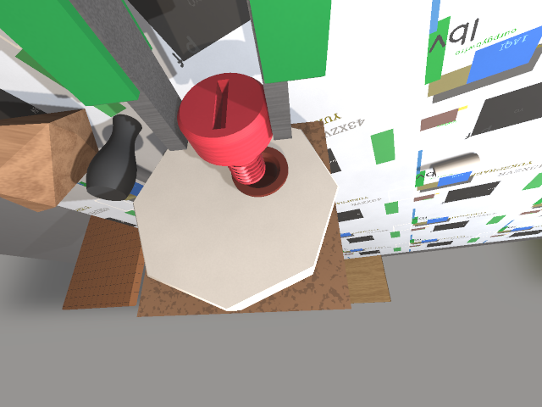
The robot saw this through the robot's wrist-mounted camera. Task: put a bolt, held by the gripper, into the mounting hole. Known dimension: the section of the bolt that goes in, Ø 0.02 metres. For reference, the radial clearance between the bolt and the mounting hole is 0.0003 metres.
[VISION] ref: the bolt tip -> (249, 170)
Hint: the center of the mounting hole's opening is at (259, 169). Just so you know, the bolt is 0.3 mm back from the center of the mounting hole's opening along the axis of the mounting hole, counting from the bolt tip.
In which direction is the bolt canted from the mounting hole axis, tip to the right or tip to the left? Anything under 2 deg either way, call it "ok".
ok
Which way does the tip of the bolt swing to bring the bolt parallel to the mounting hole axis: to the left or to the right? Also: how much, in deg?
1 deg left
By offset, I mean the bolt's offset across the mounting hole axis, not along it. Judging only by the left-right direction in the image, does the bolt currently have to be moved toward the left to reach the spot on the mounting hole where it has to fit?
No
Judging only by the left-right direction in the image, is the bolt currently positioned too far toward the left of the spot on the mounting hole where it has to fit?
Yes
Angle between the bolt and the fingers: 0 deg
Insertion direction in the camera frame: [0.10, 0.40, 0.91]
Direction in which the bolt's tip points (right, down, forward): [0.11, 0.40, 0.91]
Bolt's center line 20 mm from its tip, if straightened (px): (241, 149)
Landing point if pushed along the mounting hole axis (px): (249, 170)
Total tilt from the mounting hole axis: 1 deg
